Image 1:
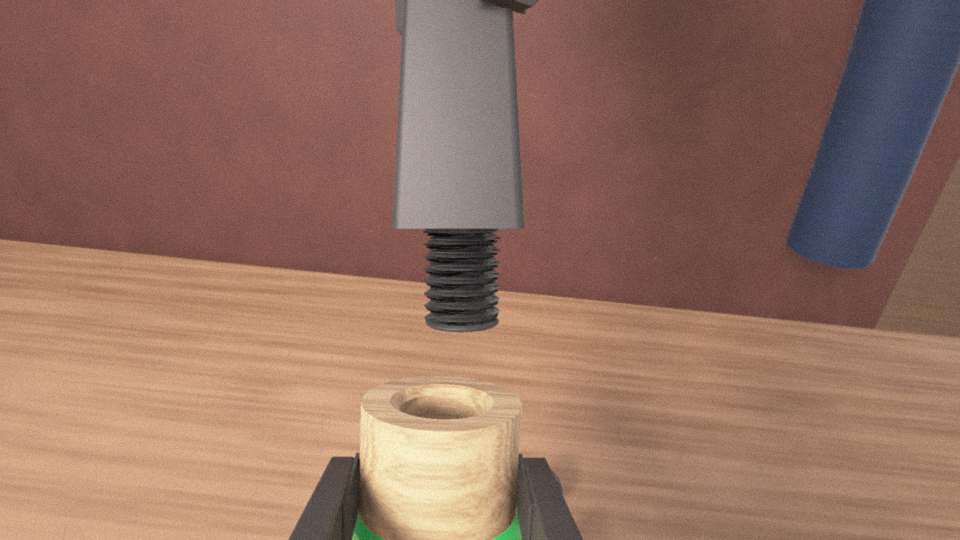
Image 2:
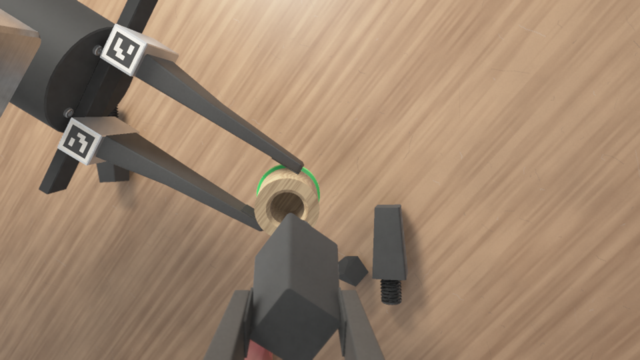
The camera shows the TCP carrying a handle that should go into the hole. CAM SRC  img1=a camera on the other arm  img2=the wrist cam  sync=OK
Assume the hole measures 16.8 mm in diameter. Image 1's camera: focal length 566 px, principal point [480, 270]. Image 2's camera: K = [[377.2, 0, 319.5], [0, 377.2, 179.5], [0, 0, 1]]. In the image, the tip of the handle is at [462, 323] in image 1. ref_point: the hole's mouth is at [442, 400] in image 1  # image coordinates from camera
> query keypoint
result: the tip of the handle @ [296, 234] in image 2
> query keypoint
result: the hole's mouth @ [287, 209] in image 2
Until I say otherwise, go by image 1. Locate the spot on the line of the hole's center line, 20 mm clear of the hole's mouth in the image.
[446, 300]

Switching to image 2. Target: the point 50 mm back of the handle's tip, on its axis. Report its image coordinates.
[296, 288]

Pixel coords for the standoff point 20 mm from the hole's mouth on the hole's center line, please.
[285, 225]

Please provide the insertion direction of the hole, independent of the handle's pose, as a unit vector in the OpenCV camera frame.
[-0.05, -0.26, 0.96]

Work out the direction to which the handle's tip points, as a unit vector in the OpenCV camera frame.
[-0.06, -0.21, 0.98]

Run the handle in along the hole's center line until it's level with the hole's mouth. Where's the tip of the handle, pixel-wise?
[296, 223]

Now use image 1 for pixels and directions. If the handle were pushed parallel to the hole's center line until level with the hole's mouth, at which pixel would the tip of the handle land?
[459, 388]

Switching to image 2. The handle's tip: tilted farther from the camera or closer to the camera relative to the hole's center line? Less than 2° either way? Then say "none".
Farther

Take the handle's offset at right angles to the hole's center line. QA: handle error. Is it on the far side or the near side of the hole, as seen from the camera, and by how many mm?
Far side, 6.8 mm

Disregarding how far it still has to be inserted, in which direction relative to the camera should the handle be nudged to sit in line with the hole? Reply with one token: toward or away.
toward

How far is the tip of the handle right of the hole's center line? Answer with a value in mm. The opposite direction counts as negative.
+5.1

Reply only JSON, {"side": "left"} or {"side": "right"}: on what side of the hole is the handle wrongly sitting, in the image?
{"side": "right"}
